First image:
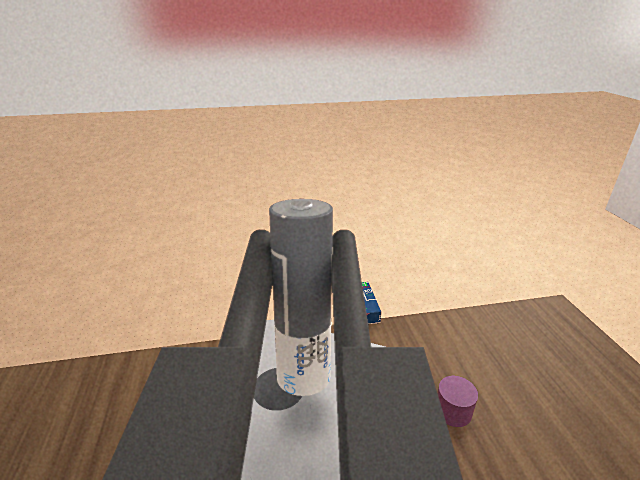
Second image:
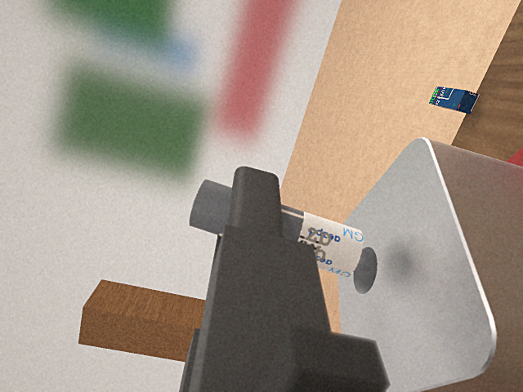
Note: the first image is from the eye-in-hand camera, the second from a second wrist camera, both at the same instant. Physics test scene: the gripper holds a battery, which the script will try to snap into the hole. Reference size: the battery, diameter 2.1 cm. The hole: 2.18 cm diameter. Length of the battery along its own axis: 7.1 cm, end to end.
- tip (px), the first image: [303, 376]
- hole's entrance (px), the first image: [278, 387]
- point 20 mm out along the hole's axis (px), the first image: [276, 353]
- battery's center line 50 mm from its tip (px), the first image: [301, 262]
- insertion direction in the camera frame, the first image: [0.00, 0.86, 0.51]
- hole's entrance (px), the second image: [364, 270]
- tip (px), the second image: [352, 253]
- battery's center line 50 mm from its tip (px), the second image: [242, 216]
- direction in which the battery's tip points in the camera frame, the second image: [0.95, 0.32, 0.02]
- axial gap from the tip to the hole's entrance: 11.9 mm
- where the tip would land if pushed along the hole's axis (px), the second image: [378, 259]
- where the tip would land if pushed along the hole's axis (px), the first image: [304, 397]
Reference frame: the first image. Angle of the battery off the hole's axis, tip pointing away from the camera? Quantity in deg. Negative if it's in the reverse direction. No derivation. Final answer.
-8
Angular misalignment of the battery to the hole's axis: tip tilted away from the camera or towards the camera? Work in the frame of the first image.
towards
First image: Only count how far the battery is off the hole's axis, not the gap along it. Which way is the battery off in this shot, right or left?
It's off to the right.
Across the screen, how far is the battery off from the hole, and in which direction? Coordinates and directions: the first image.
10.3 mm to the right
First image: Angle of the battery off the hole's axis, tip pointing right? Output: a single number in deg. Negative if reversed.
-1
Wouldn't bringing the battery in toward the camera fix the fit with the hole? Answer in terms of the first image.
No
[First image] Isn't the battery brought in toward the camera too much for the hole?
Yes
